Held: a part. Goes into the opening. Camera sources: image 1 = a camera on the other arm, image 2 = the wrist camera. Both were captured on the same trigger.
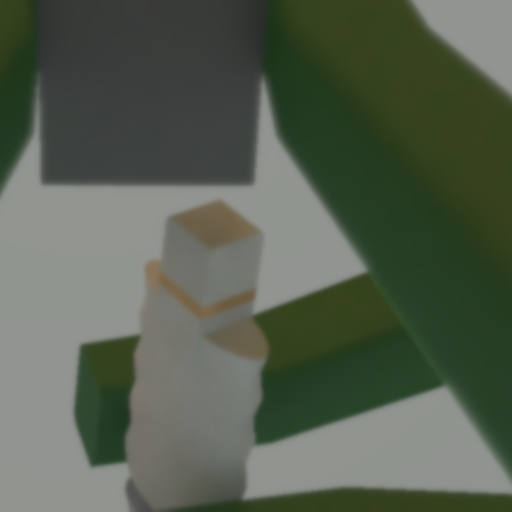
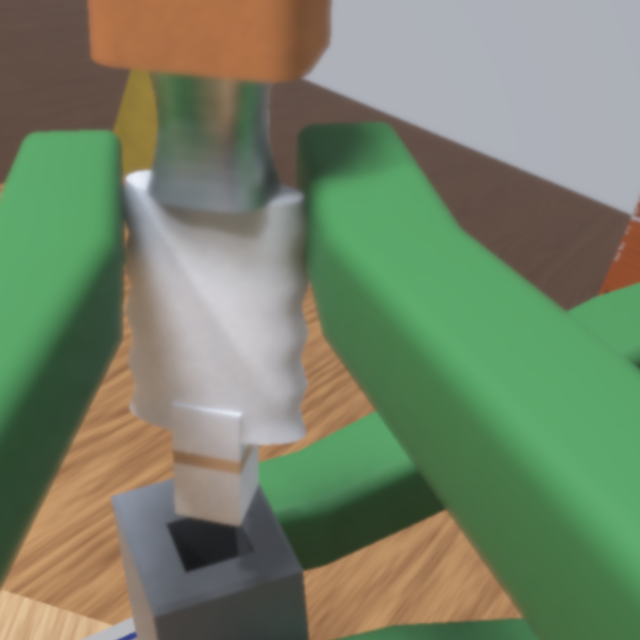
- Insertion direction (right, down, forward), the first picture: [0.00, -0.85, -0.52]
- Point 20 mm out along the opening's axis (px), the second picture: [187, 378]
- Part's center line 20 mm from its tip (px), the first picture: [191, 405]

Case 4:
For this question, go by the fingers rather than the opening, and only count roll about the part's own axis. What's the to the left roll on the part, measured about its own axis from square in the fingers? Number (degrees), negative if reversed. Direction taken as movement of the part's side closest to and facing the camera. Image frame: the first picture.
-20

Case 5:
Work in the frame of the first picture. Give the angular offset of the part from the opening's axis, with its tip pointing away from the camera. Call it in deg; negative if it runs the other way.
7

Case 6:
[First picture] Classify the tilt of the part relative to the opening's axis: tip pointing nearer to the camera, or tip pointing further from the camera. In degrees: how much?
Further, 7 deg

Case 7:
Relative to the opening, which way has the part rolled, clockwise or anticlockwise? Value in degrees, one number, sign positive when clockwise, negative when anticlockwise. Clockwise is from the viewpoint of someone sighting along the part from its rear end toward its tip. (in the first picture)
34
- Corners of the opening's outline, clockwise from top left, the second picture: [165, 523], [232, 503], [254, 552], [185, 573]
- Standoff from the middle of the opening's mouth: 9.3 mm
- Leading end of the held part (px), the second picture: [217, 500]
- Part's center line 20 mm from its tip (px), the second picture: [215, 311]
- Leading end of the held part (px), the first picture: [215, 224]
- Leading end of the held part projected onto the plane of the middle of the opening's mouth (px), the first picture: [220, 138]
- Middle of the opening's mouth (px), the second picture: [209, 537]
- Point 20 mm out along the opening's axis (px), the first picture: [156, 313]
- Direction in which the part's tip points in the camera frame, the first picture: [0.08, -0.90, -0.42]
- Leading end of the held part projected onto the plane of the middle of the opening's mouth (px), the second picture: [226, 572]
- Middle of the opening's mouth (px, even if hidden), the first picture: [162, 136]
